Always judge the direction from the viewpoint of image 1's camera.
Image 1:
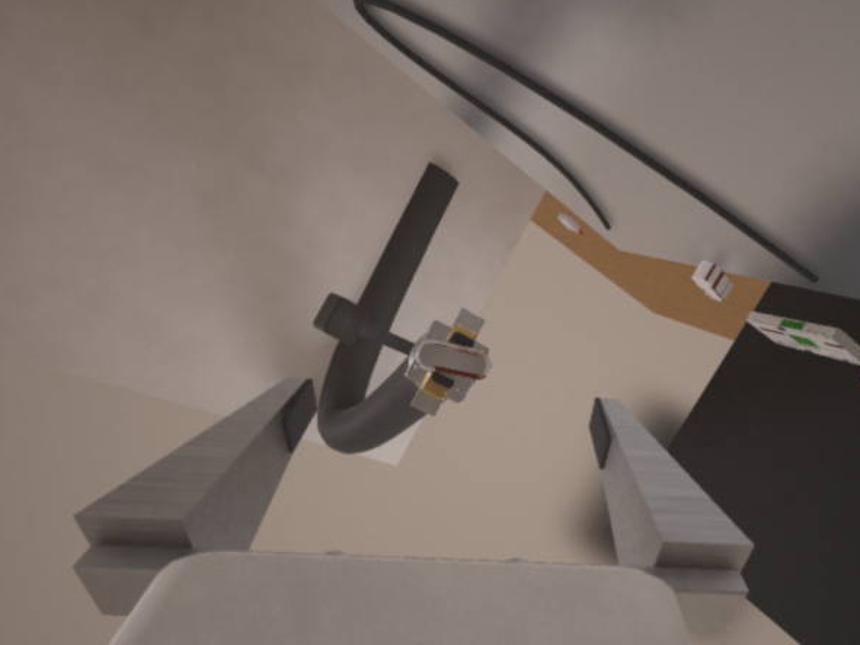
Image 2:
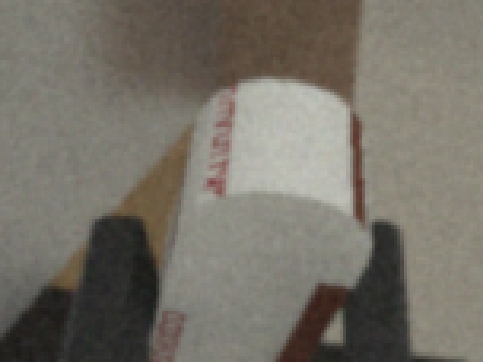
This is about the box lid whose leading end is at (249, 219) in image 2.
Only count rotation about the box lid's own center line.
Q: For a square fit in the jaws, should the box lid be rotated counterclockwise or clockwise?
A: clockwise
